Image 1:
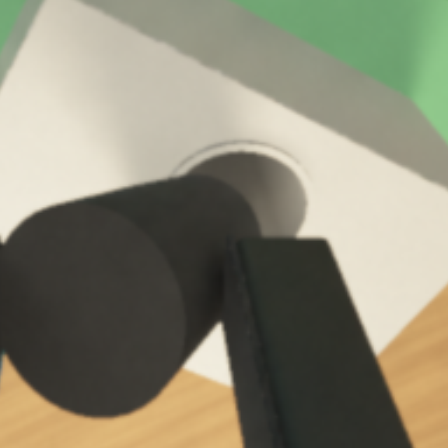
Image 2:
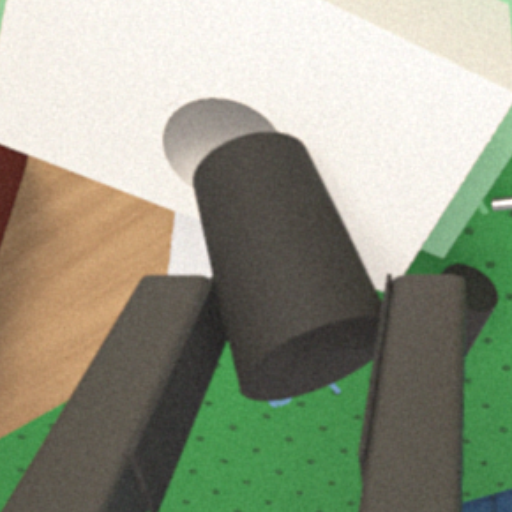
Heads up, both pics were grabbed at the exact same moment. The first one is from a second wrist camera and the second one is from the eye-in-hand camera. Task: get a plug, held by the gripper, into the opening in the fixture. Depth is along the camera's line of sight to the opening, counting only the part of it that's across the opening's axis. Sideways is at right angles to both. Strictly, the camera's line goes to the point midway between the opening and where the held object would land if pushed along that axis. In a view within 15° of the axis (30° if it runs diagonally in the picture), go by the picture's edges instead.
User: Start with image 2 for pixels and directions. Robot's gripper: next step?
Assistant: Tilt the plug's back end 34 degrees left and 6 degrees toward the camera, pivoting on its tip. Shift the plug 5.6 mm left and 3.9 mm away from the camera. Then push it straight in.
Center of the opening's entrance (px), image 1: (236, 212)
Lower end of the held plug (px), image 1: (196, 239)
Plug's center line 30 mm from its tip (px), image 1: (107, 294)
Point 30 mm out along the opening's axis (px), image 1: (272, 354)
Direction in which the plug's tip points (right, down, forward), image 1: [0.43, -0.10, 0.90]
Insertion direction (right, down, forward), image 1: [0.00, -0.50, 0.86]
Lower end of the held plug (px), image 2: (252, 170)
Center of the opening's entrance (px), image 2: (224, 151)
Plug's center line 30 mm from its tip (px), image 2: (307, 322)
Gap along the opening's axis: 6.7 mm
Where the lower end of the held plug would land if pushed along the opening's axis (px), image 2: (262, 149)
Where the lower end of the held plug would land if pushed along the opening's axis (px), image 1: (192, 214)
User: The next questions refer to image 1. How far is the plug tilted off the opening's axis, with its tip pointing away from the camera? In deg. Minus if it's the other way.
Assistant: 29
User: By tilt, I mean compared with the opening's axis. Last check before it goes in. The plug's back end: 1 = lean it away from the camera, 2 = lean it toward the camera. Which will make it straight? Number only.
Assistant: 1
